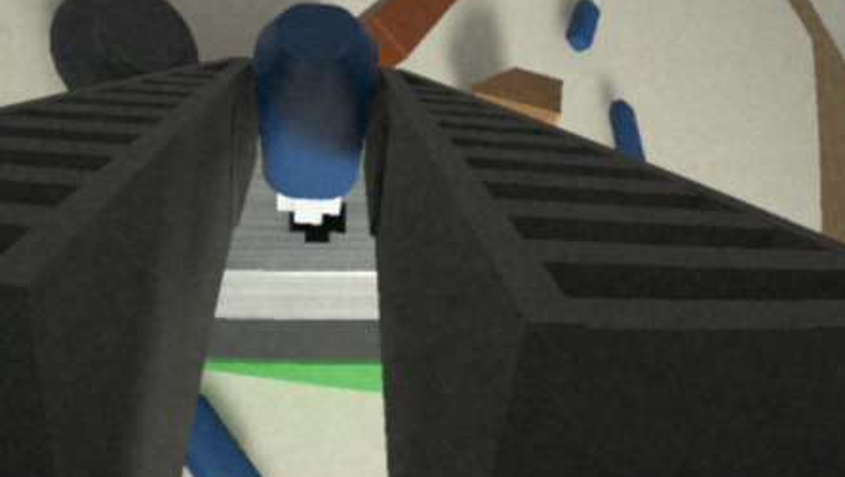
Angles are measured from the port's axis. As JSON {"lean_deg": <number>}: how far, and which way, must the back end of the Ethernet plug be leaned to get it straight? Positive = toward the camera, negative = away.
{"lean_deg": -2}

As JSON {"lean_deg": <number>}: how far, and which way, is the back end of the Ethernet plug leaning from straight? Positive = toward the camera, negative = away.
{"lean_deg": 2}

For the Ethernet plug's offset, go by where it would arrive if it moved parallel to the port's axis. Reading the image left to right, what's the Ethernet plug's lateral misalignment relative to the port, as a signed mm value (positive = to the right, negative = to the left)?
-1.4 mm

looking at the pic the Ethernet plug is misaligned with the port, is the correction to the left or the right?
to the right

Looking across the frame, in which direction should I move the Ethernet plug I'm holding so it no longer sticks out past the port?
To the right.

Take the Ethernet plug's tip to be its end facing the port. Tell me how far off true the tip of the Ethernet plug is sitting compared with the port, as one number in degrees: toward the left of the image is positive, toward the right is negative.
2°

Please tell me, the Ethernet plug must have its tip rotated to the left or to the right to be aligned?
To the right.

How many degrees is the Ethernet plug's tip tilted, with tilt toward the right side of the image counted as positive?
-2°
